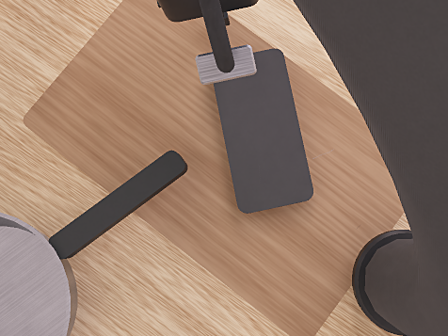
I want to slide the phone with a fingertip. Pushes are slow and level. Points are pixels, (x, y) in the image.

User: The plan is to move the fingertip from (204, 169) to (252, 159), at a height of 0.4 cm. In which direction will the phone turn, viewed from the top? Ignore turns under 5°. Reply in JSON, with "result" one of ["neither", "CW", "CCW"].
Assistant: {"result": "CCW"}
